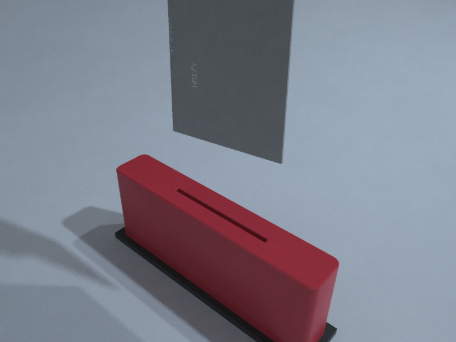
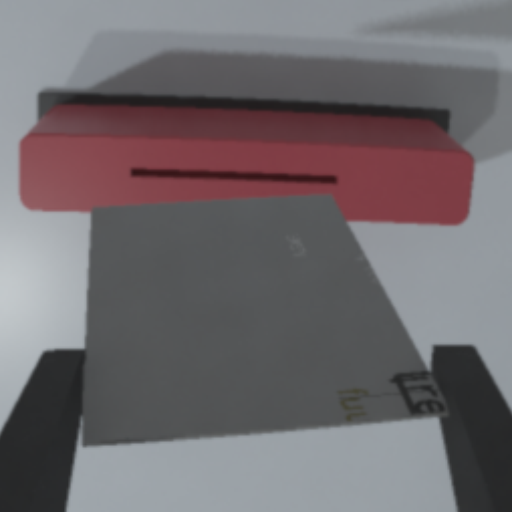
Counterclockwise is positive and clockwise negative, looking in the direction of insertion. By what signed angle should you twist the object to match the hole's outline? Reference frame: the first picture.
-3°
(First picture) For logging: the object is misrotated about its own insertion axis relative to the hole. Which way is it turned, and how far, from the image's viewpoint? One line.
counterclockwise 3 degrees
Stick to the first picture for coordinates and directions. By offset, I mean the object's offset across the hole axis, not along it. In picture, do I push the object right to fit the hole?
No
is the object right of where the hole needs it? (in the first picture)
yes
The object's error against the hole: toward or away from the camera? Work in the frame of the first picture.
Toward
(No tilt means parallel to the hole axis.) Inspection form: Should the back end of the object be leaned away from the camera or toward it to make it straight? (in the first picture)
The back end should be leaned 9° toward the camera.
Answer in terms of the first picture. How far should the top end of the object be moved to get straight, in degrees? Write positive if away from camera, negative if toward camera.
-9°
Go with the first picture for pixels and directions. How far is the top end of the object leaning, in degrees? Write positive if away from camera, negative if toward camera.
+9°
